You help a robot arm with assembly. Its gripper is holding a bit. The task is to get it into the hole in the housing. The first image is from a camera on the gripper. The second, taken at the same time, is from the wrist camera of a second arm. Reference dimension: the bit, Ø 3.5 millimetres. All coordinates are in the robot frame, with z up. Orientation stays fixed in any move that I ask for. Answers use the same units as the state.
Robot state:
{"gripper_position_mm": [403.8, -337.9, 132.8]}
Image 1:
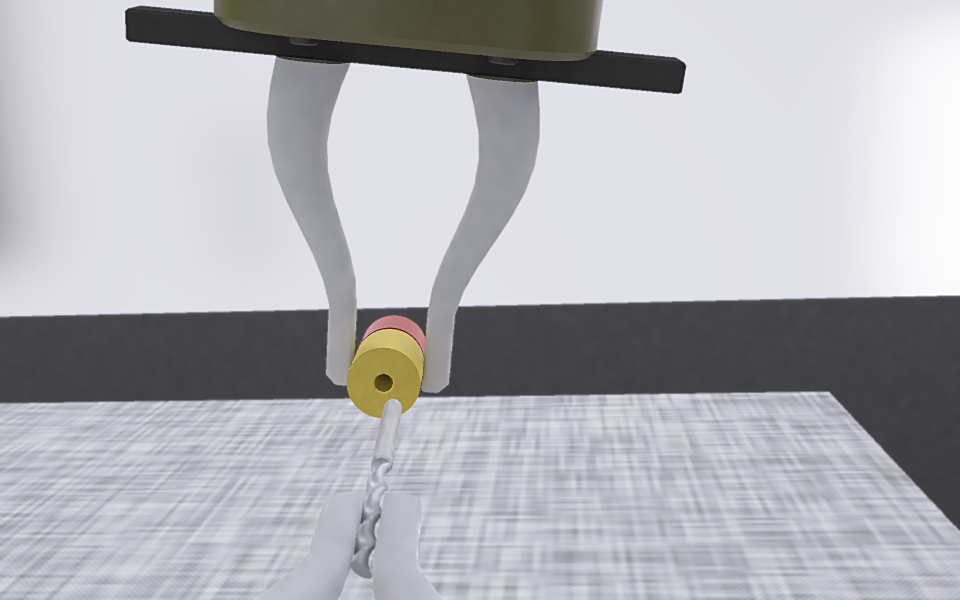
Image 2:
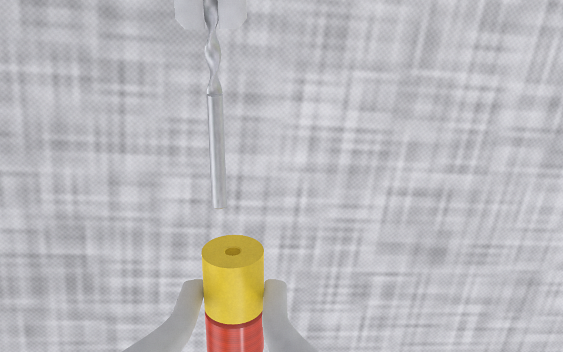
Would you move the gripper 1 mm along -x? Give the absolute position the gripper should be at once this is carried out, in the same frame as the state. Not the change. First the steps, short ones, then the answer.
Now at [403.8, -337.9, 132.8]
Move by [-1.0, 0.0, 0.0]
x: 403.8 - 1.0 = 402.8
y: -337.9 + 0.0 = -337.9
z: 132.8 + 0.0 = 132.8
Answer: [402.8, -337.9, 132.8]
